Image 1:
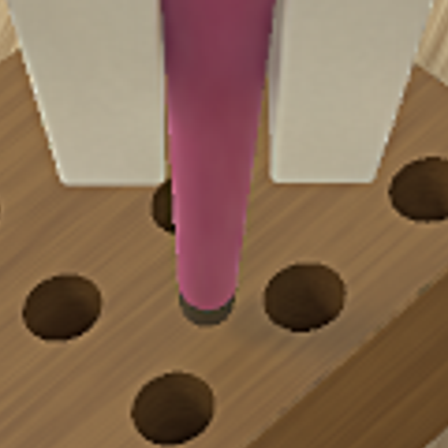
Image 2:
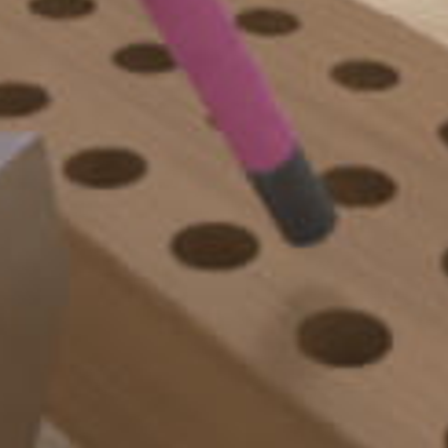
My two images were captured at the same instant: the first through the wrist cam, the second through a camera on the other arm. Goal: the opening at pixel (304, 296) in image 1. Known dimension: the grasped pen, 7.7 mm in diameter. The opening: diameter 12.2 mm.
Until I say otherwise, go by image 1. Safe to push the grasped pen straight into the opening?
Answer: No. Tilt the grasped pen's back end 4.6° left and 26.4° to the far side, pivoting on its bottom. Shift the grasped pen 13.7 mm right and 1.8 mm to the far side. Then slide it straight in.
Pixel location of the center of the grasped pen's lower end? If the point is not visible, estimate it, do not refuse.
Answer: (206, 300)
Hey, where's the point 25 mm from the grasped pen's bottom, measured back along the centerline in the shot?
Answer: (208, 264)
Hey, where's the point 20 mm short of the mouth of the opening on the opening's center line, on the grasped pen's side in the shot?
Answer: (288, 209)
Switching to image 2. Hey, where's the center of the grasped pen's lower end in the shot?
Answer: (313, 230)
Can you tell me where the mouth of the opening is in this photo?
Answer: (344, 337)
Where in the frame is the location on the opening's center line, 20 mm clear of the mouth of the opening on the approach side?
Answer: (353, 201)
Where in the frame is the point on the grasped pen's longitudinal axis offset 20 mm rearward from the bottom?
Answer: (247, 116)
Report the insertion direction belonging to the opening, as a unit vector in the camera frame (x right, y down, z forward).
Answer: [-0.09, 0.81, 0.57]
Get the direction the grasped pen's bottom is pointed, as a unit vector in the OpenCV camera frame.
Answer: [0.33, 0.65, 0.68]
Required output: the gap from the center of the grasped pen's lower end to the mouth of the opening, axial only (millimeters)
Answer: 7.1
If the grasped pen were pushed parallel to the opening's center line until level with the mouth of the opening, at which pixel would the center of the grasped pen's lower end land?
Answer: (311, 275)
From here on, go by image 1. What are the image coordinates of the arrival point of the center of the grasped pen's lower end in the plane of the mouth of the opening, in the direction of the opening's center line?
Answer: (214, 329)
